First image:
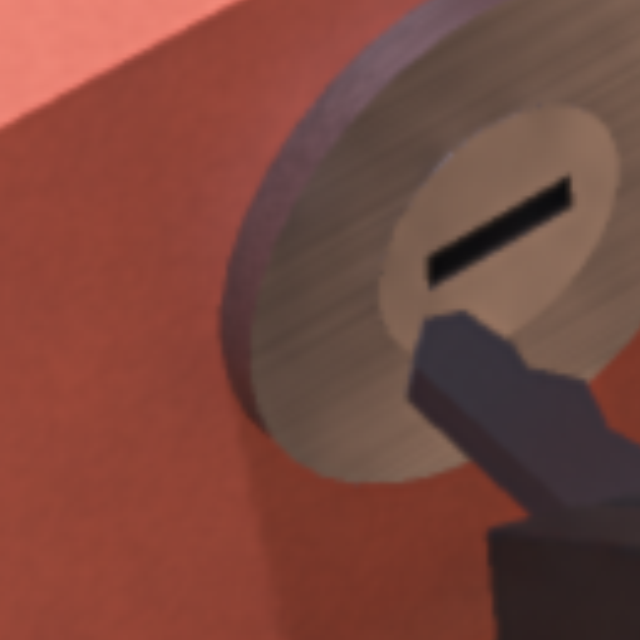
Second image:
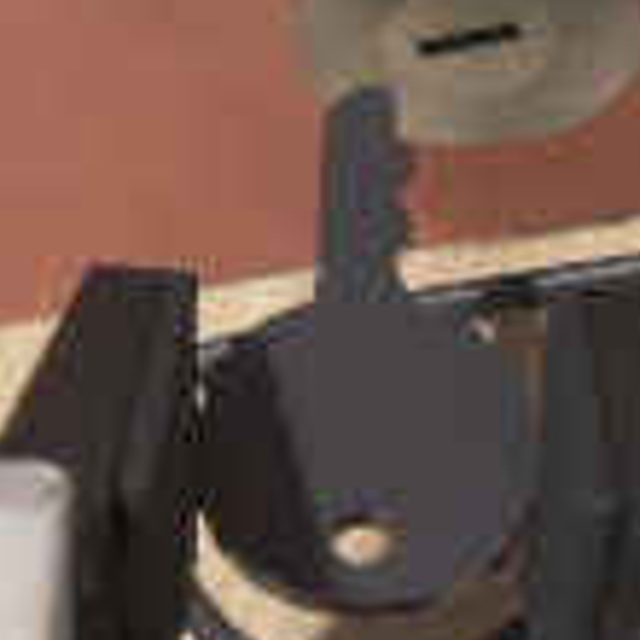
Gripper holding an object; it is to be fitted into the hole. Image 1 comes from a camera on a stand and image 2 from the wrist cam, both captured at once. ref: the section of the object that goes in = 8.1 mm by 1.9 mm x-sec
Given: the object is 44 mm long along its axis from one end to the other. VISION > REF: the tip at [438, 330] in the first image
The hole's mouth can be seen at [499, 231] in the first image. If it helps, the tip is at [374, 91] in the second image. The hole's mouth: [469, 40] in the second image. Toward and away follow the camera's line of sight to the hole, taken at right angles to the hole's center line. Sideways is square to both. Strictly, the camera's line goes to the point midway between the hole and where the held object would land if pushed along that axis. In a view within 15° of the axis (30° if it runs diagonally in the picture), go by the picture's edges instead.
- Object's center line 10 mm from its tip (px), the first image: [572, 452]
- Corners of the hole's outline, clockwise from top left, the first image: [424, 256], [570, 172], [572, 207], [427, 291]
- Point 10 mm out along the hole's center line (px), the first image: [628, 349]
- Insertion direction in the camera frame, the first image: [-0.66, -0.47, 0.58]
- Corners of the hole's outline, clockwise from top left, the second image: [414, 41], [515, 20], [524, 38], [423, 59]
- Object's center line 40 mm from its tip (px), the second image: [362, 557]
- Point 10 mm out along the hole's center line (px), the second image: [469, 139]
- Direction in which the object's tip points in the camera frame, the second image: [0.08, -0.86, 0.51]
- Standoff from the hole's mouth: 5 mm
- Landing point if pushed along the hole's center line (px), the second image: [376, 41]
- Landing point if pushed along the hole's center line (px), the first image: [372, 269]
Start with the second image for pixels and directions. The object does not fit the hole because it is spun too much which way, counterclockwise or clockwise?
clockwise
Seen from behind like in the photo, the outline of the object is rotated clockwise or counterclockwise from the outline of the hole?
clockwise
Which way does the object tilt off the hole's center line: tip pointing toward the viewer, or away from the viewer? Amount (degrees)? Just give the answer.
Away, 0.2°
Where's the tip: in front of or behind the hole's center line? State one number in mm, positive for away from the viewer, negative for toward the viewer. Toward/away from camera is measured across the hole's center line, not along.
0
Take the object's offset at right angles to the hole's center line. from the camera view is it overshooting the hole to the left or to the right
to the left
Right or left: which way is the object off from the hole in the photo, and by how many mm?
Left, 7 mm
